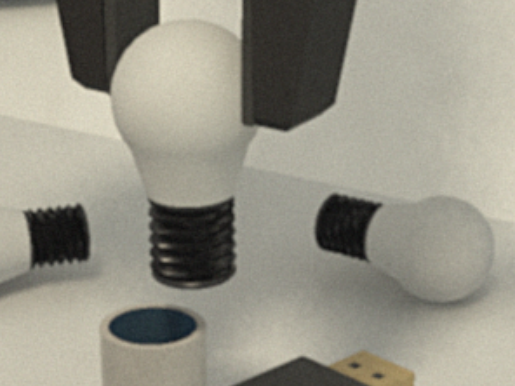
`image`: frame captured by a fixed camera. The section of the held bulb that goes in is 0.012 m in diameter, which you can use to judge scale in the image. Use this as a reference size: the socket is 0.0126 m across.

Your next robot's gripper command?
Move the held bulb 0.58 cm left and 0.26 cm to the far side. Then guide it straight in.
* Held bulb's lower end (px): (193, 273)
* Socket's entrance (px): (152, 325)
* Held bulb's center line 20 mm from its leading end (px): (189, 133)
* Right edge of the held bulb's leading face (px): (235, 272)
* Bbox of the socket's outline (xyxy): [108, 307, 197, 345]
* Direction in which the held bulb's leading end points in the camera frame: [0.04, 0.90, 0.44]
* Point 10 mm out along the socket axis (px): (151, 260)
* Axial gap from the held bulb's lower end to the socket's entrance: 0.90 cm
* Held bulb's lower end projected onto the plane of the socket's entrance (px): (194, 332)
